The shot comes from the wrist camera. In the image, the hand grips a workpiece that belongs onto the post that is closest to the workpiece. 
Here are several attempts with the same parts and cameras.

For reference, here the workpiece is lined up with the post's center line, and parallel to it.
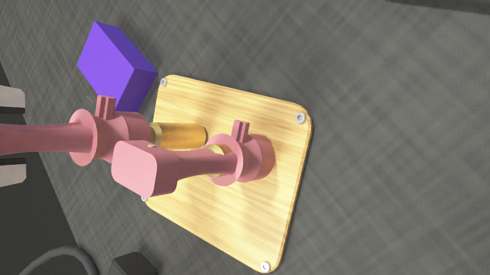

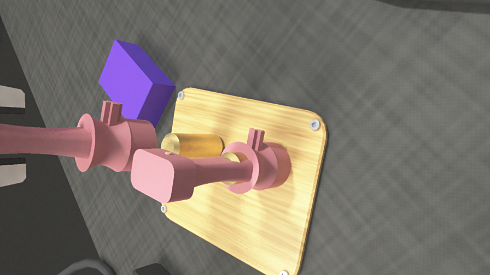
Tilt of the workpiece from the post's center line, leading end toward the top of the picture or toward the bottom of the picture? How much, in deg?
3° down

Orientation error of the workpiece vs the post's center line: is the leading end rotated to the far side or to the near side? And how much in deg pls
8° to the near side

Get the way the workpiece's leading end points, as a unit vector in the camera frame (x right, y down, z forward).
[0.73, 0.06, 0.68]

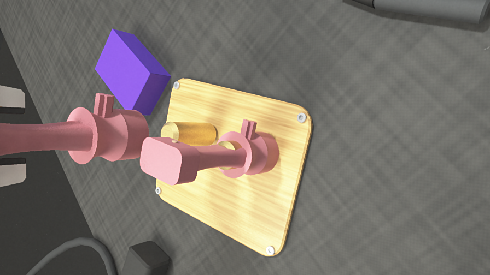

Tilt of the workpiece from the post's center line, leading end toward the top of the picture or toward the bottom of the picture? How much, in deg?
1° up

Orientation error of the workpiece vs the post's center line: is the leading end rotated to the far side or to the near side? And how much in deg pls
2° to the far side

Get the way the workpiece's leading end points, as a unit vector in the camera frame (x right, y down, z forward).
[0.56, -0.03, 0.83]

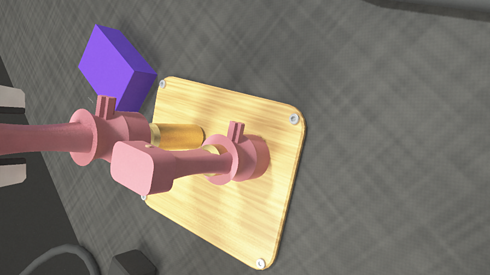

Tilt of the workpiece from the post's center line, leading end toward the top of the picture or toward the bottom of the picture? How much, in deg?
0°

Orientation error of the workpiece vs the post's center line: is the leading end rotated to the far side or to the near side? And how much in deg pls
0°

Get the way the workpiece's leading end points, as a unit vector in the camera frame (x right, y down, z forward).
[0.60, -0.01, 0.80]

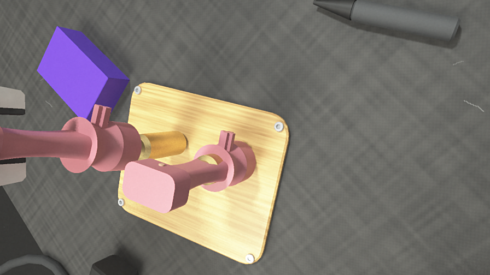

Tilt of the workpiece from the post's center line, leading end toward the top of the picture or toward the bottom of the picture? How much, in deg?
7° down

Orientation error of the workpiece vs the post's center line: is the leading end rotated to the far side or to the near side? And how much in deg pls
1° to the far side

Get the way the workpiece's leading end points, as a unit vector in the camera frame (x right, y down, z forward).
[0.43, 0.05, 0.90]

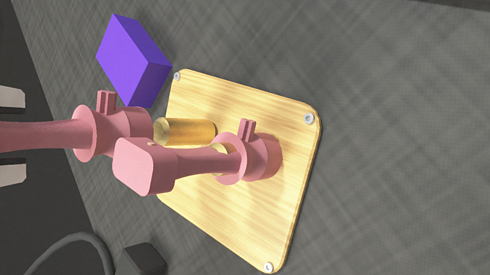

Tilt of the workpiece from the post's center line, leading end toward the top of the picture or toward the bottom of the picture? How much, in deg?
2° up

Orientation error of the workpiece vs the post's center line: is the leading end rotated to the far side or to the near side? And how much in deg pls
1° to the near side

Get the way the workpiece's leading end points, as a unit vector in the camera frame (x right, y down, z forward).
[0.66, -0.04, 0.75]
